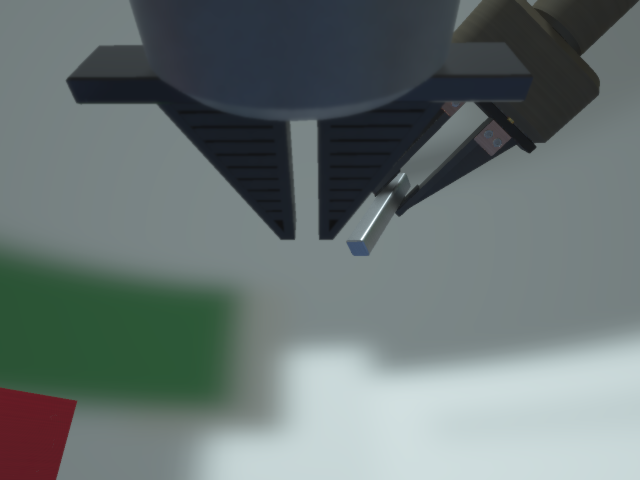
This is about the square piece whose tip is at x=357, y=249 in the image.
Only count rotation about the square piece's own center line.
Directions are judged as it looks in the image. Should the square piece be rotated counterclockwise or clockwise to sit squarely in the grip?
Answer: counterclockwise
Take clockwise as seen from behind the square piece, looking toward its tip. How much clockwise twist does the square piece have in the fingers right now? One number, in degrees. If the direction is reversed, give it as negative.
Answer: -30.1
